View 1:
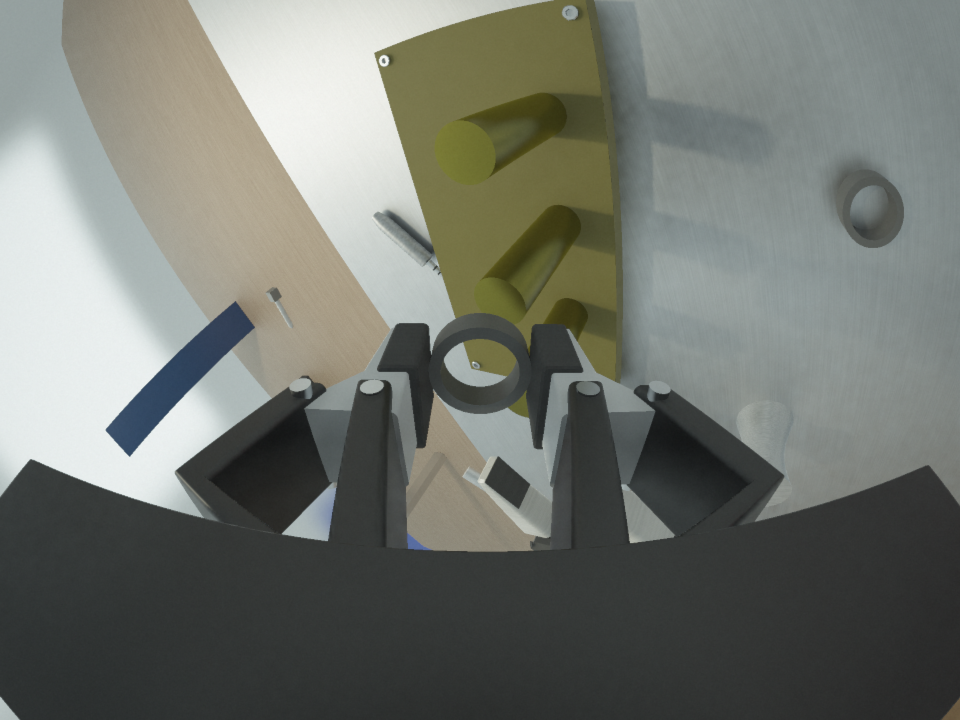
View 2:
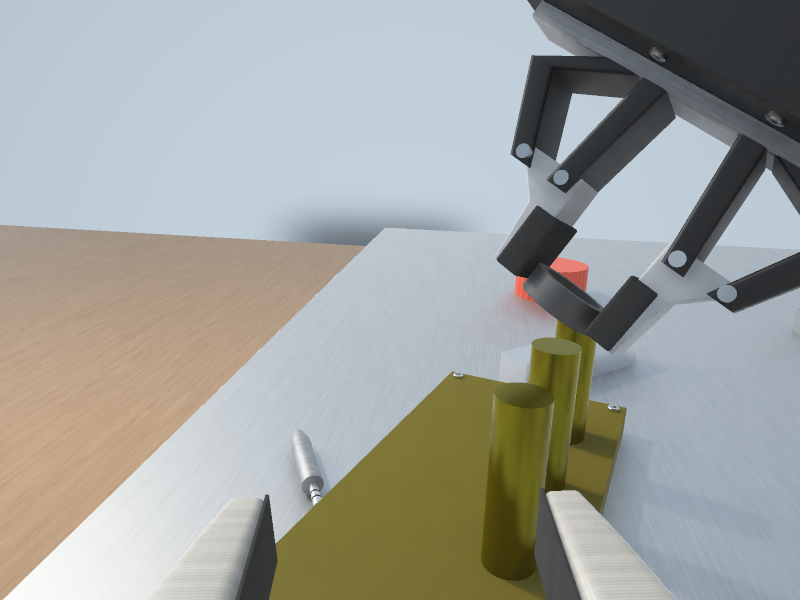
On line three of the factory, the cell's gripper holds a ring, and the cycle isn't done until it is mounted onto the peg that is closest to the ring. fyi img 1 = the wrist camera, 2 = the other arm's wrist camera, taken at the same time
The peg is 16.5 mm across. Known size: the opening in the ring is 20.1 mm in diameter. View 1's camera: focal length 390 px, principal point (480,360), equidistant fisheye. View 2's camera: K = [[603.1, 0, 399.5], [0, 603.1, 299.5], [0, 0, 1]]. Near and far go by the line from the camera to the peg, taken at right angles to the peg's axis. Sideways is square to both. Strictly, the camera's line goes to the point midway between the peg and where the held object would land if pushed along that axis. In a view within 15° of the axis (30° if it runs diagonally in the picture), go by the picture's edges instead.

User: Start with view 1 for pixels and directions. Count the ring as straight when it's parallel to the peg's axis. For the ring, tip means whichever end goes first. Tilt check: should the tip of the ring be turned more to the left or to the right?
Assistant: right
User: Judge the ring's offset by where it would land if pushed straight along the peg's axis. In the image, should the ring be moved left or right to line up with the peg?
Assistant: Left
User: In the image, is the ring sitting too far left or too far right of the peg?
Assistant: Right
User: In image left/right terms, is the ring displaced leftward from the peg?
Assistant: No
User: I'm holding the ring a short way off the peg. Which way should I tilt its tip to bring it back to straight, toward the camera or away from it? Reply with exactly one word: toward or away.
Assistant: toward
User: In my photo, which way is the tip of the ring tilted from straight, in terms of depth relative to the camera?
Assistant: Away from the camera
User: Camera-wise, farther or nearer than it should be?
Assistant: Farther
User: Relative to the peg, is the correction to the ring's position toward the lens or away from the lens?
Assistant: Toward the lens
